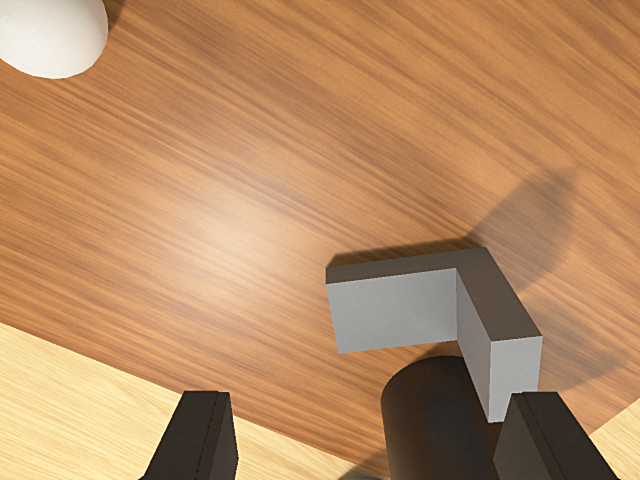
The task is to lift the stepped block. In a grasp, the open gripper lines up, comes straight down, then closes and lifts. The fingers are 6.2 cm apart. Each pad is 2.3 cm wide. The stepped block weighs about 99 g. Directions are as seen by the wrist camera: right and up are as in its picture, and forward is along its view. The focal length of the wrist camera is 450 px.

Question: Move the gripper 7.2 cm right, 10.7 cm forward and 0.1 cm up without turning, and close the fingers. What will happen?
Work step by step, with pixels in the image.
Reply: Open fingertips: (429, 329) and (561, 329)
Their height above the table: 3.7 cm
Way in: clear.
The fingers overlap it by 3.2 cm from their tips.
Width at the pads: 2.2 cm
Once gripped, the pads press on it head-on.
Weight: about 99 g
Center of mass: (443, 316), 1.8 cm horizontally from the middle of where it's gripped
The pads can hold that.
Answer: It's held firmly, and lifts cleanly.
